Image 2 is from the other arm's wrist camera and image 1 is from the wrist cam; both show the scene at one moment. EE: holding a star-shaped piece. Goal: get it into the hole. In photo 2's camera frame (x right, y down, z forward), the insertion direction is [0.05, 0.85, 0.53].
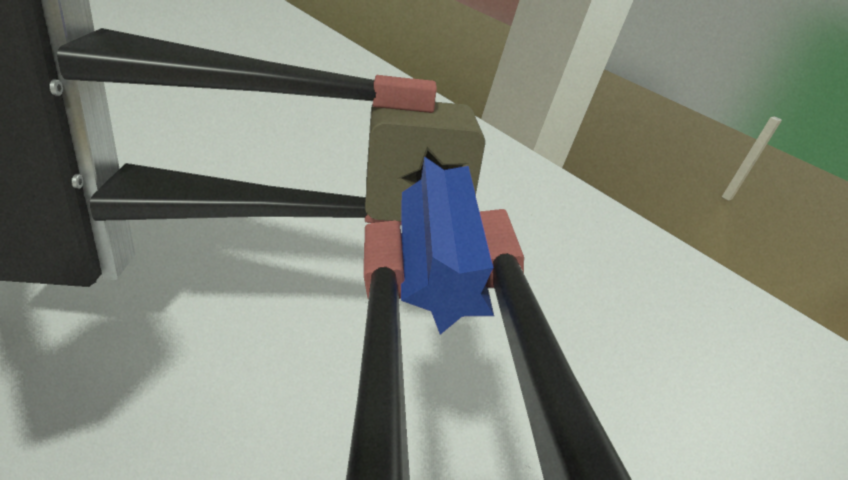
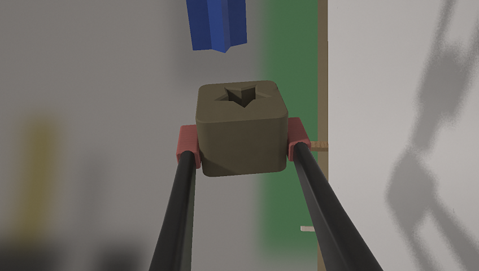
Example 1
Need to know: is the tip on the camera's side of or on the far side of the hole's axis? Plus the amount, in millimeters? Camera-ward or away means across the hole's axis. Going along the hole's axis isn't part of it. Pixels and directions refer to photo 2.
2.0 mm to the camera's side

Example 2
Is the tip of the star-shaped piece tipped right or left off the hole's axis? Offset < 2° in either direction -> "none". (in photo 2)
none

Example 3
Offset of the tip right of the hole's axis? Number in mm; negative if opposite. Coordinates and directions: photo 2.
-8.8

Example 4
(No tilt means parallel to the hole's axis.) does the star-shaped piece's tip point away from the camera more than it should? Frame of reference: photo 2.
yes

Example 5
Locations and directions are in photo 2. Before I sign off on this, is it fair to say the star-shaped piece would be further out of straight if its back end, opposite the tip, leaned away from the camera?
No

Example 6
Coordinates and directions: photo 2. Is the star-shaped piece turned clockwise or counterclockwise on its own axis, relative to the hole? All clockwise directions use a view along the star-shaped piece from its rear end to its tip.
counterclockwise

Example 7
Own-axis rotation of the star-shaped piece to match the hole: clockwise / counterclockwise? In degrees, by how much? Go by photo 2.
12° clockwise
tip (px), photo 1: (439, 189)
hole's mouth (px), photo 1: (434, 181)
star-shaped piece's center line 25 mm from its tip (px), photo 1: (444, 228)
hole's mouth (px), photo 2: (242, 94)
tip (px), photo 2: (218, 44)
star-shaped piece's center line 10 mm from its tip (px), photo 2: (216, 18)
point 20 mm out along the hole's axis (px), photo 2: (240, 51)
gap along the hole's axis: 23.9 mm
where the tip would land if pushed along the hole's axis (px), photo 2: (222, 97)
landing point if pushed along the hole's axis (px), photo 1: (432, 158)
